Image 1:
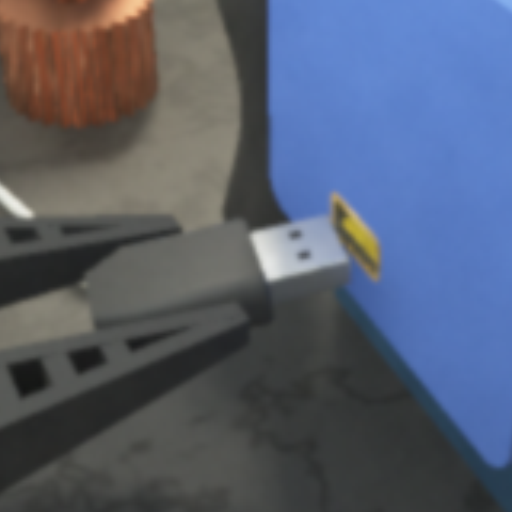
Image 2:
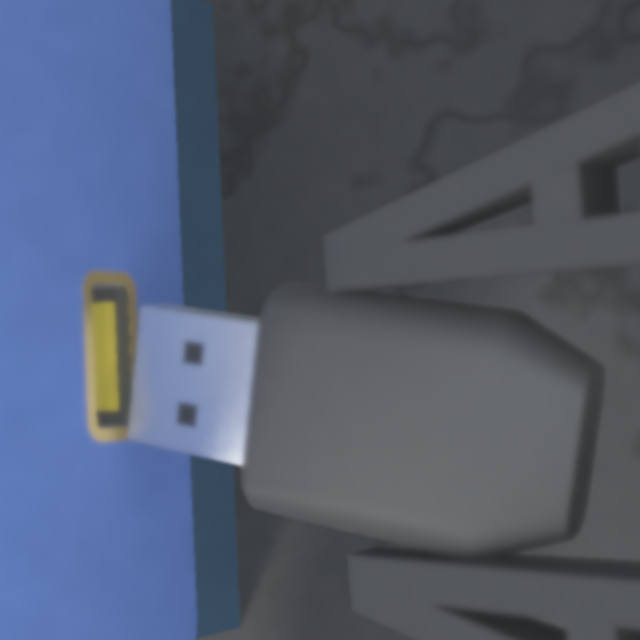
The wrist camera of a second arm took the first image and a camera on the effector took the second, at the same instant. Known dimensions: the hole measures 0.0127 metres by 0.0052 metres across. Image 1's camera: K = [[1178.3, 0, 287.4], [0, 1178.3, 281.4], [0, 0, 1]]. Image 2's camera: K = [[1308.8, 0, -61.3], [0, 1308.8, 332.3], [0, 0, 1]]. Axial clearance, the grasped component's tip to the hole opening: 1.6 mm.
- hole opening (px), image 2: (112, 355)
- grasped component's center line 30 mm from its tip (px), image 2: (496, 435)

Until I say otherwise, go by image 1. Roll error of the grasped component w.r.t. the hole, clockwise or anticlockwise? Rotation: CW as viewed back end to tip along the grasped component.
anticlockwise

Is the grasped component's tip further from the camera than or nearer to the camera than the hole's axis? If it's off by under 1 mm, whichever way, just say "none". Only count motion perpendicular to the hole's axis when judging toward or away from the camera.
further

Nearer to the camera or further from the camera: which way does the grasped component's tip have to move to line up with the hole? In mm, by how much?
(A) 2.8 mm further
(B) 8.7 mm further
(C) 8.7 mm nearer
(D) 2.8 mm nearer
D
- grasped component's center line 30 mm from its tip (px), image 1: (135, 299)
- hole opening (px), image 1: (355, 236)
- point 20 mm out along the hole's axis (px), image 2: (316, 343)

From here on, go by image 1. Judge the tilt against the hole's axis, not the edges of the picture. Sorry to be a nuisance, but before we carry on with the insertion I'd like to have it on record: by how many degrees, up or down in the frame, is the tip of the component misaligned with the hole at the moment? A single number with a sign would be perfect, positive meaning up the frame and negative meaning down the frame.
-1.6°

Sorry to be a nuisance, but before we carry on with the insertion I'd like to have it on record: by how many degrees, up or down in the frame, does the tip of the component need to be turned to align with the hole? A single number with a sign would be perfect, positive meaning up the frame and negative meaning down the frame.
+1.6°
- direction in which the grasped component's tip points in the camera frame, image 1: [0.96, -0.24, 0.10]
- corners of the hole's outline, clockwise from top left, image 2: (90, 282), (127, 284), (133, 427), (96, 429)
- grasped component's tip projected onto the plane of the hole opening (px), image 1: (349, 245)
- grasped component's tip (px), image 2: (145, 371)
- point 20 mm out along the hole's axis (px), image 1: (224, 272)
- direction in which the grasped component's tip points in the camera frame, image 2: [-0.77, -0.14, 0.62]
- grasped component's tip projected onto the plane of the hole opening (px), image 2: (131, 372)
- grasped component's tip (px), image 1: (340, 248)

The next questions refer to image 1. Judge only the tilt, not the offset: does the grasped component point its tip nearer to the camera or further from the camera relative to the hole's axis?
nearer

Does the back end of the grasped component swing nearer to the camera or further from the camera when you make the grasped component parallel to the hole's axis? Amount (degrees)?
nearer, 13.6 degrees
